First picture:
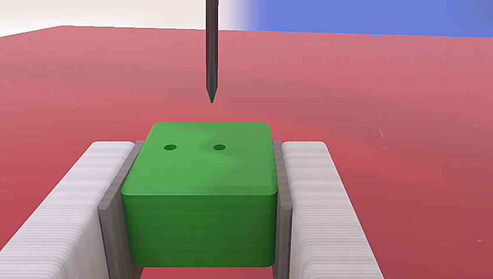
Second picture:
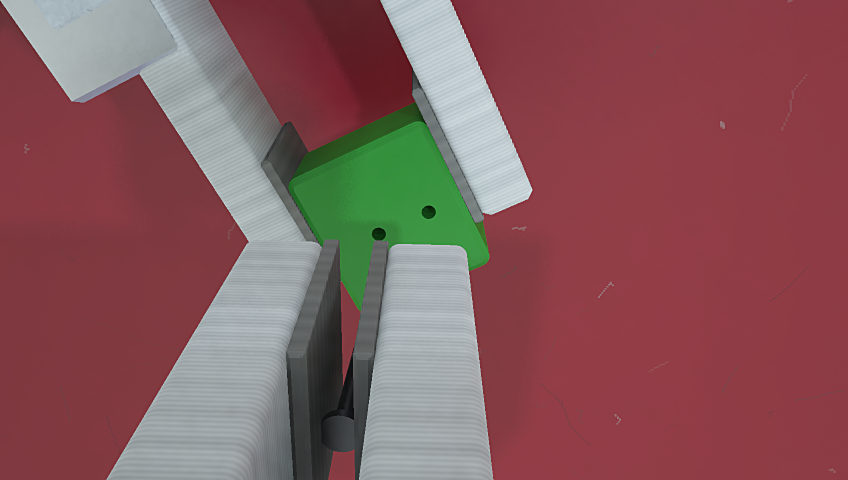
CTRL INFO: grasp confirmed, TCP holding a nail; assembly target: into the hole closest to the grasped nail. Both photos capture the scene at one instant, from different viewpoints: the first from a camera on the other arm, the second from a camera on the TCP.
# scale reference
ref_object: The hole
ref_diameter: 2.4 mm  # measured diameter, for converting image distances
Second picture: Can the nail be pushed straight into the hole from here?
No. Tilt the nail's back end 2.6° to the right, pivoting on its tip. Shift the nail 0.002 m to the left. Then guide it straight in.
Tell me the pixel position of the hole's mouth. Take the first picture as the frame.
[219, 147]
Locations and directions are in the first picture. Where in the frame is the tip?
[211, 102]
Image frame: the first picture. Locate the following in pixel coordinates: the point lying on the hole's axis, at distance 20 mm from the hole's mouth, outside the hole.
[215, 40]
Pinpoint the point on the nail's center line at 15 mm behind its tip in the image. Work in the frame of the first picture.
[212, 18]
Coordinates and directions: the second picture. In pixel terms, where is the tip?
[384, 257]
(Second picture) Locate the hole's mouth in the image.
[378, 234]
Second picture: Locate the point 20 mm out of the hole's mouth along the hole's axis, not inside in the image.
[369, 289]
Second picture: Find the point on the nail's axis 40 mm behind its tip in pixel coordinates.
[344, 417]
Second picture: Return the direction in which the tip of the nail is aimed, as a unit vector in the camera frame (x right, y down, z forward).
[0.05, -0.39, 0.92]
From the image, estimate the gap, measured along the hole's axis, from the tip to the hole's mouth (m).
0.009 m
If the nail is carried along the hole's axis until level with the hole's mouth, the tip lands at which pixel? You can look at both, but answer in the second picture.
[387, 236]
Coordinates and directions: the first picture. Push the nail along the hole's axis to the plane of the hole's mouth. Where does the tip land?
[213, 145]
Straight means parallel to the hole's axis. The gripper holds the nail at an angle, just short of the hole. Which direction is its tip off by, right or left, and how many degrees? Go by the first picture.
Left, 2.3 degrees
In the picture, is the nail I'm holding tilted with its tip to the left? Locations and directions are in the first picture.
Yes
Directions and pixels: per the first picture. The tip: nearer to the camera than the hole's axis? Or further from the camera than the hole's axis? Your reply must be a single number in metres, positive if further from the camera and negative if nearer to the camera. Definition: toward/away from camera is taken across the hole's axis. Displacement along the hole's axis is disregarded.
0.001
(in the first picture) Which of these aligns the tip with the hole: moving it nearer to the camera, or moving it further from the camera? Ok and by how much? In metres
Nearer, 0.001 m
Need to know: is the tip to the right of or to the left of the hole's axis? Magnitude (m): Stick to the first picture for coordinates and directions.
Left, 0.001 m
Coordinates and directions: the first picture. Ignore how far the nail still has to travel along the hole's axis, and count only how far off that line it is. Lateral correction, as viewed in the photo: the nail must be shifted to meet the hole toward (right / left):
Right
